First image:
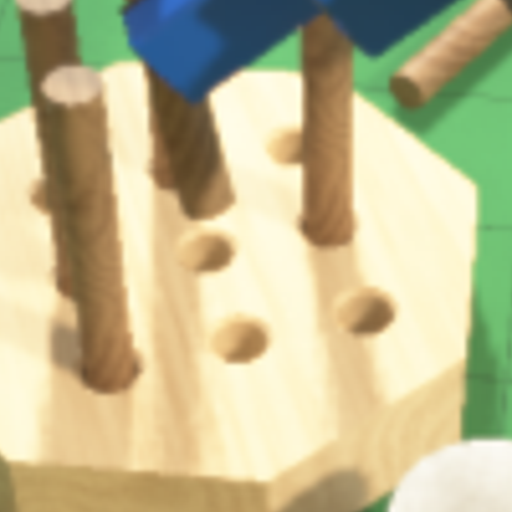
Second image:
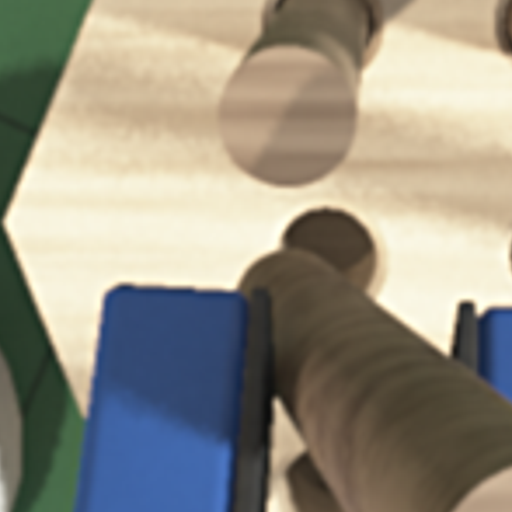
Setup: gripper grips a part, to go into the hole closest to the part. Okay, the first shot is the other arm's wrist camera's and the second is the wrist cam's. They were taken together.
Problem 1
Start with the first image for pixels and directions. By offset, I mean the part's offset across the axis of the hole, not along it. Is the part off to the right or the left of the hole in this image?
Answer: The left
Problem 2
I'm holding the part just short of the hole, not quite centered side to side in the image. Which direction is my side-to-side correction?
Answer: Rightward.
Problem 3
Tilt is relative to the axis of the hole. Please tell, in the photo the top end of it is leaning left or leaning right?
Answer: left
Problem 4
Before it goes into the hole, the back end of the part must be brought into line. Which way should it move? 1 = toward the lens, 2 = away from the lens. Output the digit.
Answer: 1
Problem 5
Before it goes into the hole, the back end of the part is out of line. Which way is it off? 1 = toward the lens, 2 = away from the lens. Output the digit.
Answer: 2
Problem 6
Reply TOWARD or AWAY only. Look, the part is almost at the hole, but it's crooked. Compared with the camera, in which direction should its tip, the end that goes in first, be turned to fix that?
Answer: AWAY
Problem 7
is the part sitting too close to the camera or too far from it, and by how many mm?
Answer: too close to the camera, 2.5 mm
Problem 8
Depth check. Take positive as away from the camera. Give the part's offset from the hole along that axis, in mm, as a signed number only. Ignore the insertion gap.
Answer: -2.5
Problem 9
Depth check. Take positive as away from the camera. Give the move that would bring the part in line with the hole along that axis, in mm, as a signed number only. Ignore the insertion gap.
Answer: +2.5
